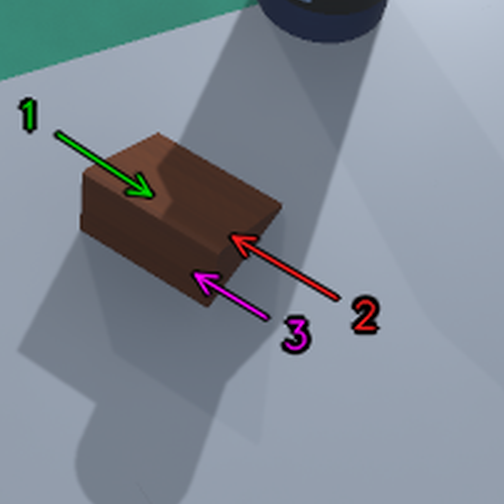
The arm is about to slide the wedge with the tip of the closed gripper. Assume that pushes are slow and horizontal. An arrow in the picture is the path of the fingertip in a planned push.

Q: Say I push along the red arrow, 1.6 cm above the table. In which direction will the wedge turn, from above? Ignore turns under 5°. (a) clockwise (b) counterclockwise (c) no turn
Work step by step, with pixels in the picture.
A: The push goes from (336, 298) to (233, 237).
In the picture, it goes mostly left.
The center of mass is at (173, 213). Projected to the push's height, it's at (175, 203).
The push's line passes through the center of mass.
Pushing left, through the center of mass, slides it with almost no turn.
Answer: c
